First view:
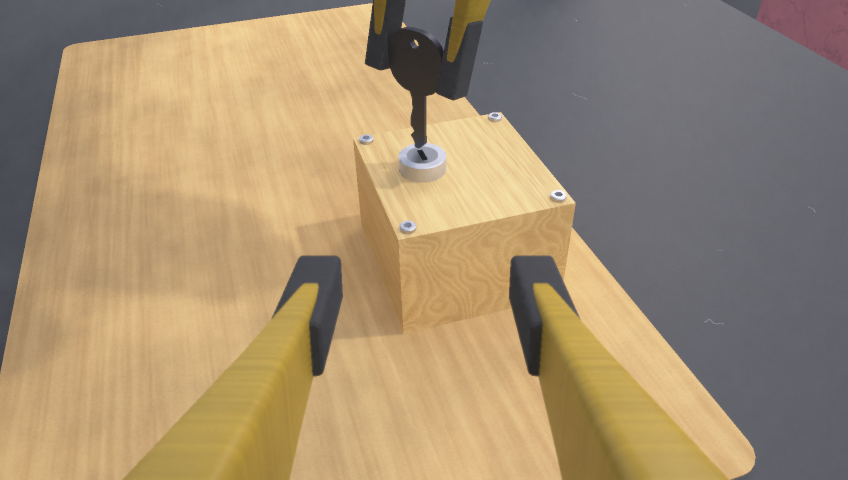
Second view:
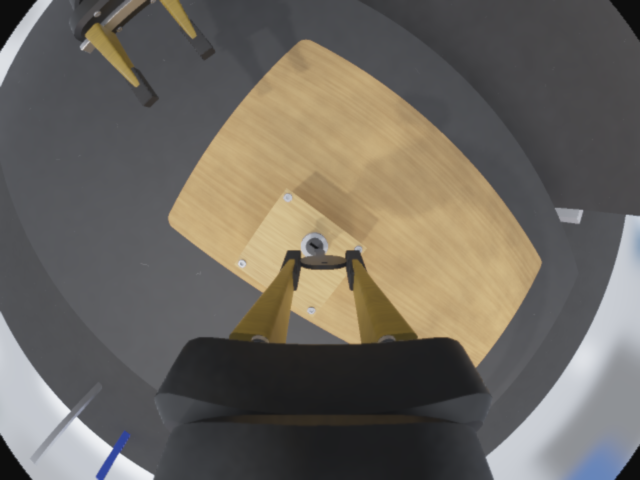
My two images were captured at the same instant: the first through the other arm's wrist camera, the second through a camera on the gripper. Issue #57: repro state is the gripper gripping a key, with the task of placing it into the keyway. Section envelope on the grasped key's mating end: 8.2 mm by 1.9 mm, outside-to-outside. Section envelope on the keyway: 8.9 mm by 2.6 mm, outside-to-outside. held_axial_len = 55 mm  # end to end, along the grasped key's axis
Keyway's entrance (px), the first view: [422, 155]
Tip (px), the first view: [418, 146]
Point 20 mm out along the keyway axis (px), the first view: [421, 115]
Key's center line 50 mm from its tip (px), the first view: [416, 41]
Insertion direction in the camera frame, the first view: [0.02, 0.78, 0.63]
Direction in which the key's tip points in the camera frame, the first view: [0.01, 0.77, 0.64]
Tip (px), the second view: [319, 249]
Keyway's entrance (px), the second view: [314, 246]
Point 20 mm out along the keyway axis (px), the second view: [315, 251]
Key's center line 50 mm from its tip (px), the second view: [324, 265]
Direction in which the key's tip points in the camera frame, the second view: [-0.07, -0.15, 0.99]
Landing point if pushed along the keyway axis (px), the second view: [319, 249]
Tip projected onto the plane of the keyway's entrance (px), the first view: [418, 150]
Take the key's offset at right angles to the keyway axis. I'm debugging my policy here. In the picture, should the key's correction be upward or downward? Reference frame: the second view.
Upward
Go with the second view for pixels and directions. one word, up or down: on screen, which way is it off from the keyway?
down
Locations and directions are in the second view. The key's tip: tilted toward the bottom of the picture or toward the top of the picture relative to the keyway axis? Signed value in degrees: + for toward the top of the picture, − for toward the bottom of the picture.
0
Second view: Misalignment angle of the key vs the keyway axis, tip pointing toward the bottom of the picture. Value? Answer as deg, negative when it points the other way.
0
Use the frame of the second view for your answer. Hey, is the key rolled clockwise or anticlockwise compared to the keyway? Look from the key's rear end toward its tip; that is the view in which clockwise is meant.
Anticlockwise
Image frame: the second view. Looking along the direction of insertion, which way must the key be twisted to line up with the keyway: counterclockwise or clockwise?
clockwise
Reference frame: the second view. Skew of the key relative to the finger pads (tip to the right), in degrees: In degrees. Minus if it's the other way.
-4
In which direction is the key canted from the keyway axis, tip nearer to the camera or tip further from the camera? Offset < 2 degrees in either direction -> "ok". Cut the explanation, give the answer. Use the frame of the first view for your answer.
ok
